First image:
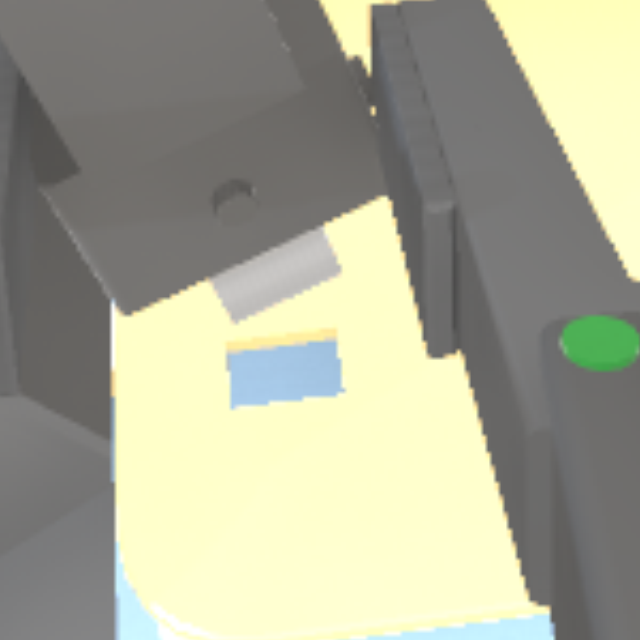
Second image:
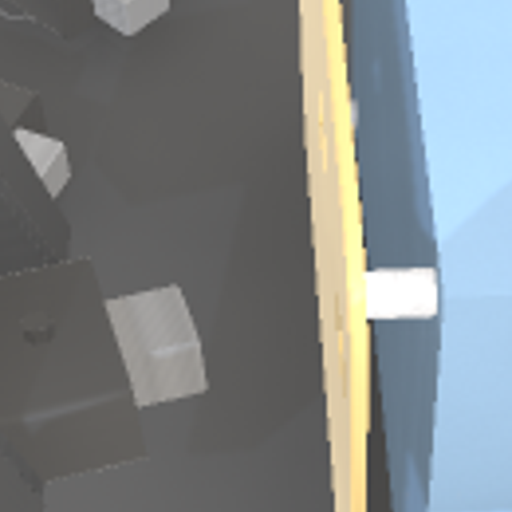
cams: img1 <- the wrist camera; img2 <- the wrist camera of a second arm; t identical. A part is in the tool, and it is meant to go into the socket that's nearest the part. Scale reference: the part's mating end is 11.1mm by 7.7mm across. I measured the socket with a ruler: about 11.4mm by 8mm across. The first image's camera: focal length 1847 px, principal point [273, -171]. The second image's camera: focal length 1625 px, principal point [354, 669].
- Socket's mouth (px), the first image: [284, 367]
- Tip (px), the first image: [277, 270]
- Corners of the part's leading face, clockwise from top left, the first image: [216, 265], [317, 218], [341, 274], [236, 324]
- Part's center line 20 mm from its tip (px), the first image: [206, 134]
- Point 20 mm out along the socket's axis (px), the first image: [265, 238]
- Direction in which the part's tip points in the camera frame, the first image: [0.31, 0.73, 0.61]
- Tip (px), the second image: [193, 337]
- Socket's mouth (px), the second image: [340, 345]
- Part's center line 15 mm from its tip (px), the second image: [70, 366]
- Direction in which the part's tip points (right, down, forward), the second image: [0.96, -0.26, 0.14]
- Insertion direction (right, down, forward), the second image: [1.00, -0.06, 0.04]
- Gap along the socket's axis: 17.7 mm
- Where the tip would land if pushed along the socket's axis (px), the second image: [340, 329]
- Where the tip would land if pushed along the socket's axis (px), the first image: [294, 383]
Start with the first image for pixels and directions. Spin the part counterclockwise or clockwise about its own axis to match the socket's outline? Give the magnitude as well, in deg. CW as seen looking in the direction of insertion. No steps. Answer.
12.2° clockwise
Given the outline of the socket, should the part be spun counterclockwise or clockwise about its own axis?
Clockwise
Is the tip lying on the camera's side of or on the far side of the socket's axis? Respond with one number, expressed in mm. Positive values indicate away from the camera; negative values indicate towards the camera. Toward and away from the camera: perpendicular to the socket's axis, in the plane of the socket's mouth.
-2.0
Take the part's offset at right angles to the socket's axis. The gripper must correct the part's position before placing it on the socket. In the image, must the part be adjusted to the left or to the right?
To the left
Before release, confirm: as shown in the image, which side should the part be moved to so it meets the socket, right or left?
Left
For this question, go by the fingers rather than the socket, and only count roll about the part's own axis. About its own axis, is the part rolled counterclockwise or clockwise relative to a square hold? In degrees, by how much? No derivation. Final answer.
12.3° counterclockwise
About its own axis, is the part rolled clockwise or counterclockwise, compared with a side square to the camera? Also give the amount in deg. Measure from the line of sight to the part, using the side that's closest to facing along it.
5.0° clockwise
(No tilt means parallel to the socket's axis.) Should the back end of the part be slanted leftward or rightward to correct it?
It should be slanted rightward.
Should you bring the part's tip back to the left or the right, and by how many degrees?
The left, 12.8°
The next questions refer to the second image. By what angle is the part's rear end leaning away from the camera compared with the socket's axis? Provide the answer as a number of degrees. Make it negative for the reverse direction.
-8.4
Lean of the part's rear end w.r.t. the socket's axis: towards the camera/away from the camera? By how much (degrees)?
8.4° towards
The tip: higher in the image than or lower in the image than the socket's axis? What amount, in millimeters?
1.9 mm higher
